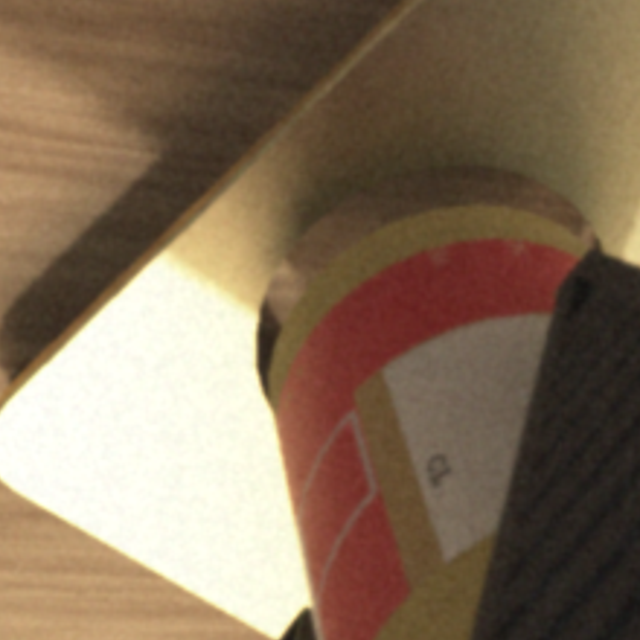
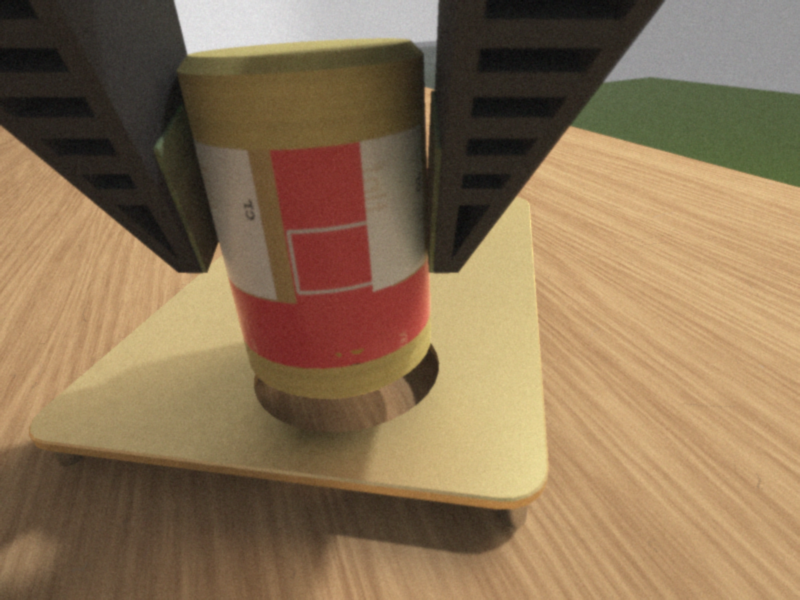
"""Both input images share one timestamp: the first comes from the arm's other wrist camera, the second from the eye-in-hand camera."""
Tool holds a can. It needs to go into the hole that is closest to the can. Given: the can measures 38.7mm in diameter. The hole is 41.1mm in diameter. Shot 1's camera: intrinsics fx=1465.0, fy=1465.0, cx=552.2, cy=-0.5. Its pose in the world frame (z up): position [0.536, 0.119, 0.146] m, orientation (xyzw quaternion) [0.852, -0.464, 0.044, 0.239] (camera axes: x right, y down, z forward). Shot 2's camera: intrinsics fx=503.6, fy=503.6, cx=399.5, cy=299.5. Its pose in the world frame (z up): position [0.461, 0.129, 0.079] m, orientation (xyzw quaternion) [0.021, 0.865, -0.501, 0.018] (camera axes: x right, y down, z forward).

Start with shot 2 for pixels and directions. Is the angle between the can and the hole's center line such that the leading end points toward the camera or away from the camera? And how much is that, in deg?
0 deg
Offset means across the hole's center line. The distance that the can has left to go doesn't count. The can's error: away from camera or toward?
Toward the camera.
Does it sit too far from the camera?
No.
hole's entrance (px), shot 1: [439, 328]
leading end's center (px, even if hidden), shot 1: [447, 354]
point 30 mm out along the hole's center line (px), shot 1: [512, 508]
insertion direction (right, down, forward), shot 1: [-0.30, -0.37, 0.88]
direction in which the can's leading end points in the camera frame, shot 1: [-0.30, -0.37, 0.88]
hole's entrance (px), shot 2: [347, 365]
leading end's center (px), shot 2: [341, 345]
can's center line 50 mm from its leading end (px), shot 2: [309, 99]
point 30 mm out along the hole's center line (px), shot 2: [331, 242]
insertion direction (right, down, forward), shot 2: [0.05, 0.87, 0.50]
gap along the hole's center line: 6.3 mm
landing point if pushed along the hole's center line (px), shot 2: [344, 368]
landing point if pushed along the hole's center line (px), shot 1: [434, 321]
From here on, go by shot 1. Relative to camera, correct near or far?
Far
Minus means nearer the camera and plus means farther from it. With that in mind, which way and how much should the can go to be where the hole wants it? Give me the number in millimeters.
+1.2 mm
